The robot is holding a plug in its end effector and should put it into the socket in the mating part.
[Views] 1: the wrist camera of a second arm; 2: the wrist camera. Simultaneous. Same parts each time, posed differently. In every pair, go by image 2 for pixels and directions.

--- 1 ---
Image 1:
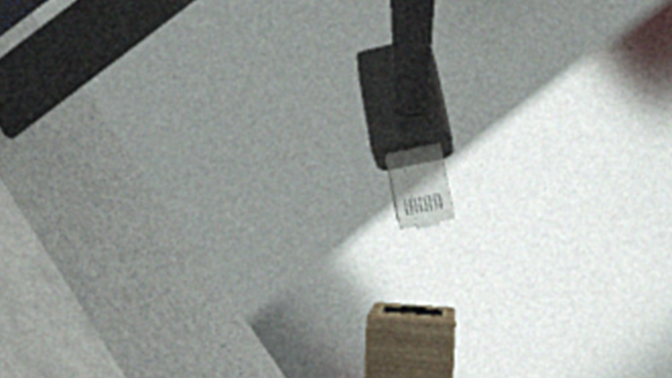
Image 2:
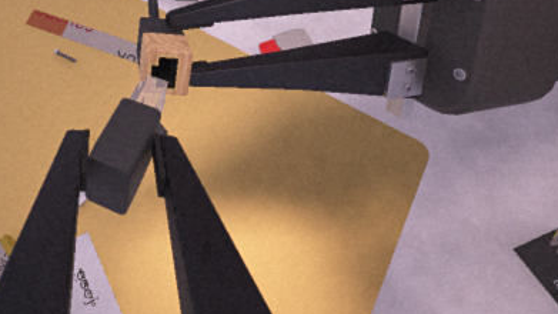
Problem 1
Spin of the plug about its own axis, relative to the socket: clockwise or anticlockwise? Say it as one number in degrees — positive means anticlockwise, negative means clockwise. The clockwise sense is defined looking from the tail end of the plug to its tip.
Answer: -1.7
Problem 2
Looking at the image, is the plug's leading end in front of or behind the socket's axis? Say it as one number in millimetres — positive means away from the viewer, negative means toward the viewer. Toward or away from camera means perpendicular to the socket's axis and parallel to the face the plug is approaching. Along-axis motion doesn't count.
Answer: -3.4
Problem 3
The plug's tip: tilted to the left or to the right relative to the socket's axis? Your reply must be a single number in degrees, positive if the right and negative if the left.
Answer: 25.4
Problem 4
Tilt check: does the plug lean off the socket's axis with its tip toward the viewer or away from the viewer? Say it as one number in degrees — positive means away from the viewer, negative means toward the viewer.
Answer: -6.6
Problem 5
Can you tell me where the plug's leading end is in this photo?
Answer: (155, 91)

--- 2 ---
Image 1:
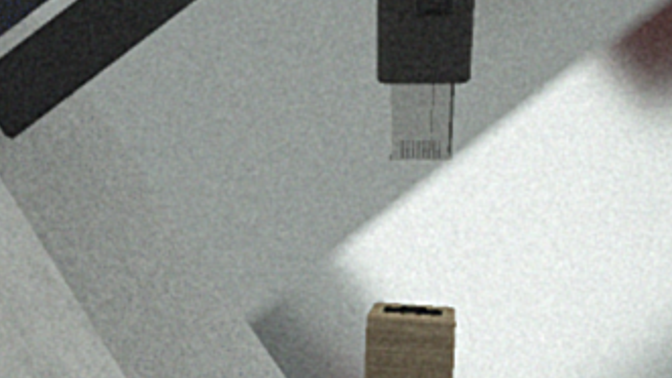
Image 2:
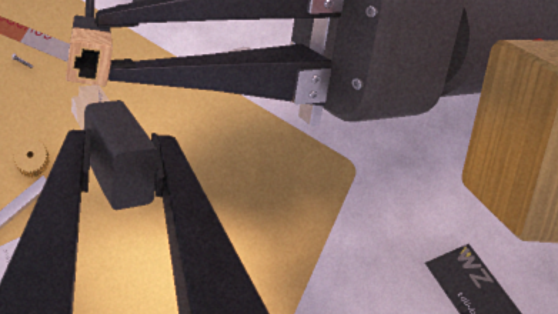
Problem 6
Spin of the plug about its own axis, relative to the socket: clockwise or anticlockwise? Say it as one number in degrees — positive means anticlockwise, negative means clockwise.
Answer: 6.1
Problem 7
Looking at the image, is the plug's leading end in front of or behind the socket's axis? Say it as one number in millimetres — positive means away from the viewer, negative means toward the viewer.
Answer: 0.0
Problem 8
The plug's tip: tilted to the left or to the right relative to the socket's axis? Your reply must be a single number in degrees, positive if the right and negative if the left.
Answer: -17.7
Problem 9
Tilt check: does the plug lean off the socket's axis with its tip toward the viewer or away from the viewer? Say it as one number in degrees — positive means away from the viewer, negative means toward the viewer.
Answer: -2.3
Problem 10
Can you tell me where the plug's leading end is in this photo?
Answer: (88, 101)

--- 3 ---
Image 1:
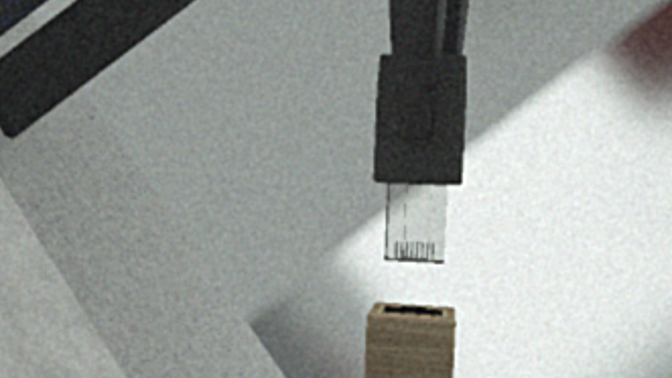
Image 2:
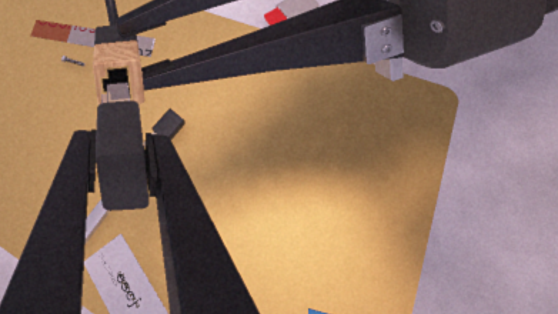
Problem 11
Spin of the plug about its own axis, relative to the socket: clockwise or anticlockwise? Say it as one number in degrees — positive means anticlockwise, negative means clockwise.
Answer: 0.0
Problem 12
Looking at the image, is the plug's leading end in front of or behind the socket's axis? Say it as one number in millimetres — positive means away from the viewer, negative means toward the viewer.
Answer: 0.1
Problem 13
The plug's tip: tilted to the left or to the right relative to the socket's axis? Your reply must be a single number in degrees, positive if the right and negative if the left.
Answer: 0.1
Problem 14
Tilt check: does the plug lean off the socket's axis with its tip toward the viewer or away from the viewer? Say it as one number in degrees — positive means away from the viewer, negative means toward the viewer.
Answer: 0.0
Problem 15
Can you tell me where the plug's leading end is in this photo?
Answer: (119, 99)

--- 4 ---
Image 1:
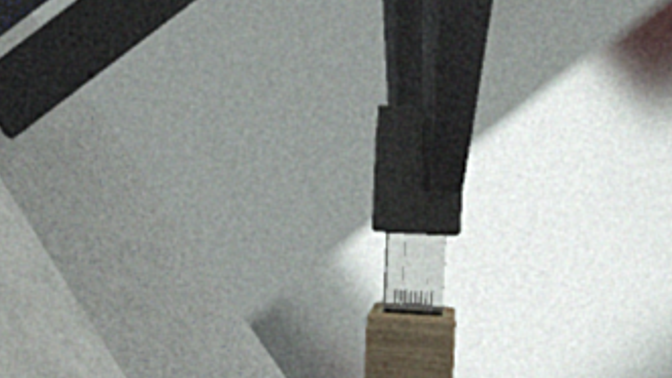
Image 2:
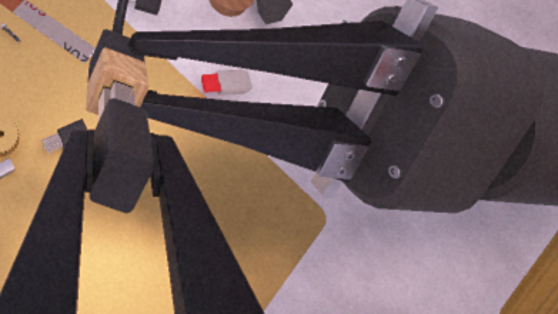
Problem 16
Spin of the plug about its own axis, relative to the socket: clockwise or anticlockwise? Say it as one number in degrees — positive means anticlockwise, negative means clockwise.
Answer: 0.0
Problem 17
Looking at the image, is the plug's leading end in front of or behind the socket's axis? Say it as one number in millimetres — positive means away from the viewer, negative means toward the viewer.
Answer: -0.1
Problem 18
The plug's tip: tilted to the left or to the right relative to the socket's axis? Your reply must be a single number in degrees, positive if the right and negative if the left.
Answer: -0.3
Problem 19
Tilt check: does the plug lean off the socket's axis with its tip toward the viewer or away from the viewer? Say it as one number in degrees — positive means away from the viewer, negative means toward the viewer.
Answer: -0.1
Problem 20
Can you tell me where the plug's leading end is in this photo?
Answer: (117, 99)

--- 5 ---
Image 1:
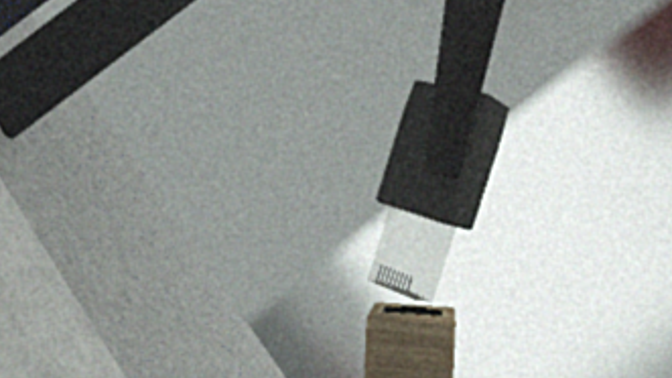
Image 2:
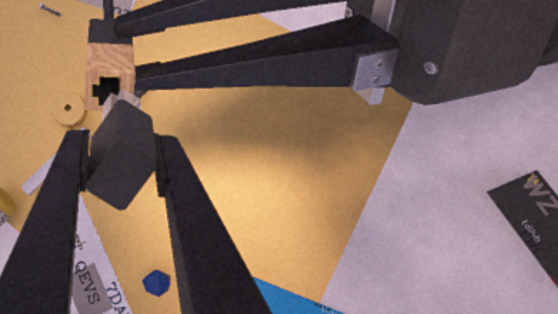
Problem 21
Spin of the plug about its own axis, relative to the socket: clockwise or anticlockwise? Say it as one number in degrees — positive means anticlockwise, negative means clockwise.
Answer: -29.6
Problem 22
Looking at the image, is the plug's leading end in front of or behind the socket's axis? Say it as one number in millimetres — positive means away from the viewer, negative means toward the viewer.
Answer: 2.8
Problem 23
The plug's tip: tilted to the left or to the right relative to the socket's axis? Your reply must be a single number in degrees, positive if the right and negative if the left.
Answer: 1.3
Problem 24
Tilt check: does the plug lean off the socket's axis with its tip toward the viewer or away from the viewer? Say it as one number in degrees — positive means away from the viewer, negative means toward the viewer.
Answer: 15.0
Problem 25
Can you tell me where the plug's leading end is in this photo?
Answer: (121, 107)
